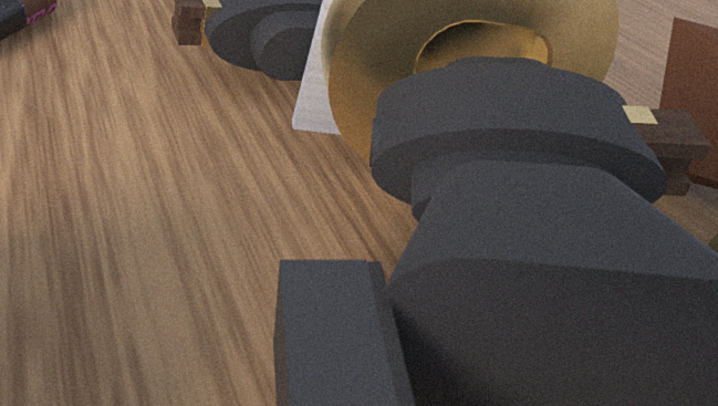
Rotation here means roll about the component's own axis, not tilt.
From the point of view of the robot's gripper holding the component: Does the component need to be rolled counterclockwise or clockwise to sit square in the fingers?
clockwise

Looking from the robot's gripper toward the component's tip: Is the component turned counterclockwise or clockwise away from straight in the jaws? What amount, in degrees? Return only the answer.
5.3 deg counterclockwise

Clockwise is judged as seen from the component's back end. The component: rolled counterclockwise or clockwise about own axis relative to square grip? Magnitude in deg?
5.3 deg counterclockwise
